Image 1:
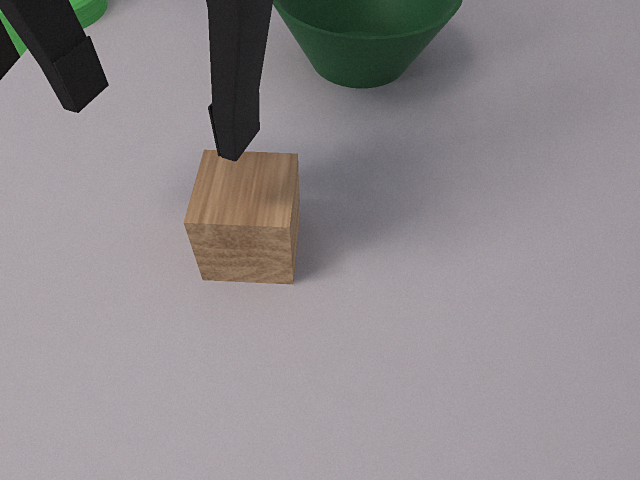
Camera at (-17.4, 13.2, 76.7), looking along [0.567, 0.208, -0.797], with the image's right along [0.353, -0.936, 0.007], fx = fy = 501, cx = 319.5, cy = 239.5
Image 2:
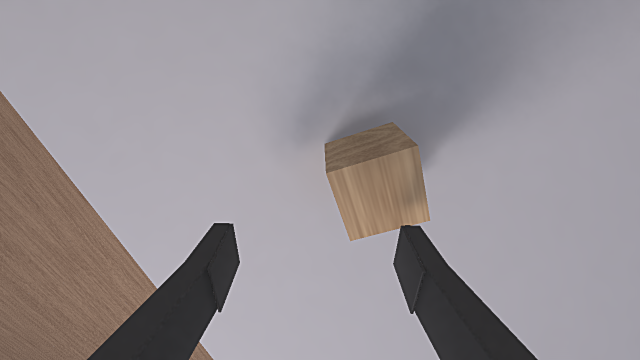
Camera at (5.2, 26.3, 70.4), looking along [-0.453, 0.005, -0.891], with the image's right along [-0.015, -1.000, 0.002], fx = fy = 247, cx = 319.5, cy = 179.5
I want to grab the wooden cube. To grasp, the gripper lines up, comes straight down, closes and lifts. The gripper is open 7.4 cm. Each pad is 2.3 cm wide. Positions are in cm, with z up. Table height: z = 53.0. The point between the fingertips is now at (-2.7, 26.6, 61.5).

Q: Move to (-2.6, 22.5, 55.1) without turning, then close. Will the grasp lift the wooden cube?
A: Yes

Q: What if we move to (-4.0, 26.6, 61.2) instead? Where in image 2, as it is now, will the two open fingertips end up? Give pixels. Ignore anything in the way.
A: (243, 259) and (391, 261)

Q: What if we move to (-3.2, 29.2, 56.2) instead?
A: (223, 195) and (334, 196)

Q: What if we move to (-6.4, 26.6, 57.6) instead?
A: (263, 246) and (373, 247)

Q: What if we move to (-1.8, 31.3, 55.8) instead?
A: (189, 173) and (302, 175)
